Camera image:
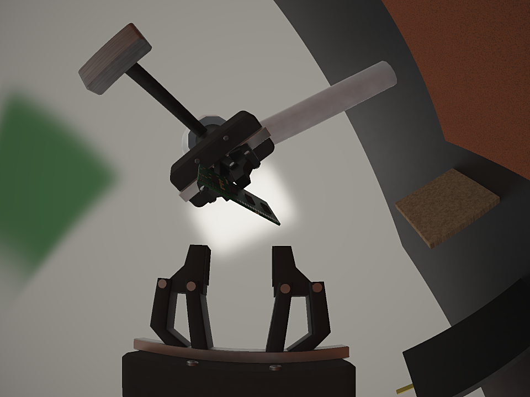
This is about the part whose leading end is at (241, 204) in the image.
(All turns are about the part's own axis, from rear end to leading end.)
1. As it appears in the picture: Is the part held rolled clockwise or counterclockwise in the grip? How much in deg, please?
Counterclockwise, 20°
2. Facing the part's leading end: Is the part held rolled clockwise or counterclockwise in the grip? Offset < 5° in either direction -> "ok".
Counterclockwise
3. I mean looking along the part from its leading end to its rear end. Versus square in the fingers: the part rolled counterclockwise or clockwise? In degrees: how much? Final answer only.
Counterclockwise, 20°
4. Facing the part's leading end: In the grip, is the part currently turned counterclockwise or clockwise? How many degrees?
Counterclockwise, 20°
